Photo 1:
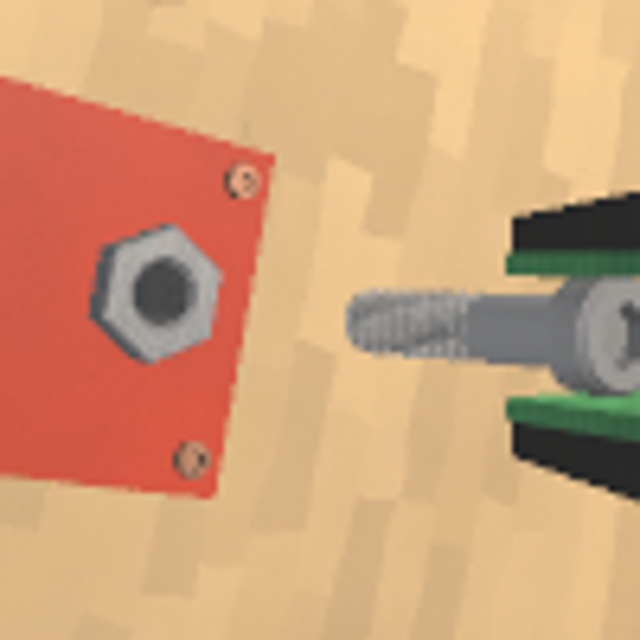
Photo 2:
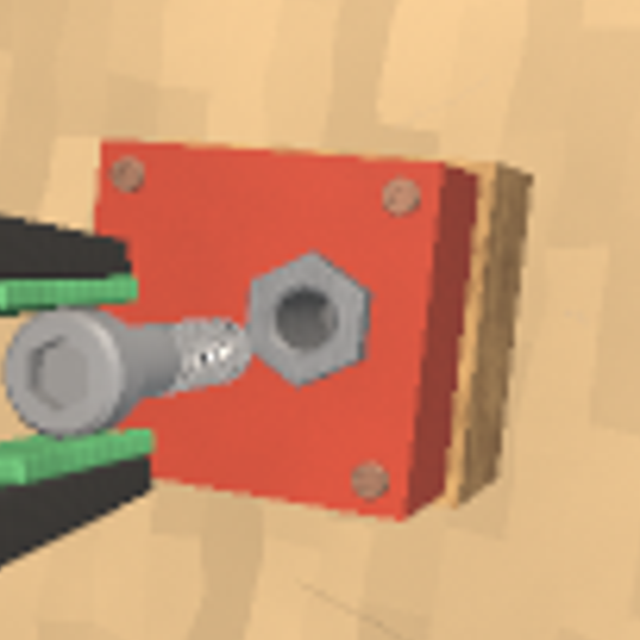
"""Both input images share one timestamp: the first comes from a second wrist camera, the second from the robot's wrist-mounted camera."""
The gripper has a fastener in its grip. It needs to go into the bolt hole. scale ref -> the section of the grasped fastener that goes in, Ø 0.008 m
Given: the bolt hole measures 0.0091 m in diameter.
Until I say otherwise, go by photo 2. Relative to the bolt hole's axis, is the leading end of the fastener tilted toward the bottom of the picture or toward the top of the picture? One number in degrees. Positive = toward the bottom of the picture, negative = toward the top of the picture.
0

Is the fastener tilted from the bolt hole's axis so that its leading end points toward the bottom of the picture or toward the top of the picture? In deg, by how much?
0°

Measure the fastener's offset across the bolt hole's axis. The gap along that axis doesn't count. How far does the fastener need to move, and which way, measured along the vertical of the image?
2.6 mm toward the top

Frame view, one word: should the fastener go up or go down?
up

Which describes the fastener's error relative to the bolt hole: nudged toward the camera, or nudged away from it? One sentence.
It's nudged toward the camera.

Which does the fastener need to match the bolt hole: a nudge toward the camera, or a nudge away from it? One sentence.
It needs a nudge away from the camera.
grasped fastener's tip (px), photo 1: (369, 321)
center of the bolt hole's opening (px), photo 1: (164, 294)
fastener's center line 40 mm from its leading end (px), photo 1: (601, 335)
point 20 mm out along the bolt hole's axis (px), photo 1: (237, 297)
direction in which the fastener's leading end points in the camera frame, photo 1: [-0.63, 0.00, 0.77]
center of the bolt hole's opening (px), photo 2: (302, 320)
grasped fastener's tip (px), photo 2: (221, 350)
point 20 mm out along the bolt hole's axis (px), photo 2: (258, 325)
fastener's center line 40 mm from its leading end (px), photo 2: (74, 372)
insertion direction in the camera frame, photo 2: [0.41, -0.04, 0.91]
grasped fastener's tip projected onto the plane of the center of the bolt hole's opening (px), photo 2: (327, 334)
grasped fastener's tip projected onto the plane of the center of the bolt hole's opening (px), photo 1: (187, 310)
